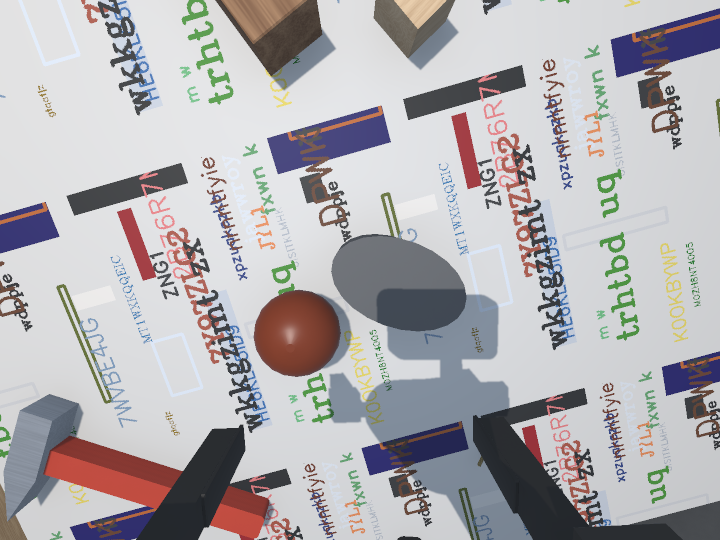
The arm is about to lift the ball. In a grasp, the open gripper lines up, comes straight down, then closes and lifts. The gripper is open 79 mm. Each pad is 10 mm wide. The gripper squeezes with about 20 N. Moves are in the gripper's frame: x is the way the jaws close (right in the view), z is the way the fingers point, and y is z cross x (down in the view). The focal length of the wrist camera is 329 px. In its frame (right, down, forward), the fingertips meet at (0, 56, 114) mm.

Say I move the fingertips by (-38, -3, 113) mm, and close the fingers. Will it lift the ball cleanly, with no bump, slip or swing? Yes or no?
Yes
